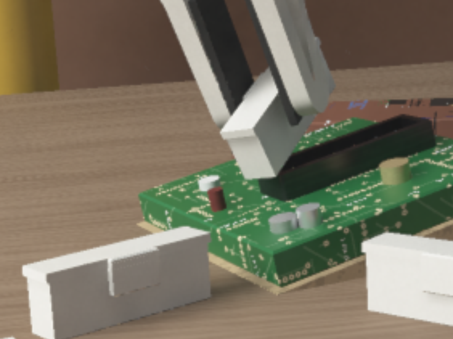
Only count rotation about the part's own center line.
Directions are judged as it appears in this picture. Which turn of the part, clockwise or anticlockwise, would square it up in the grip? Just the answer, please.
Anticlockwise
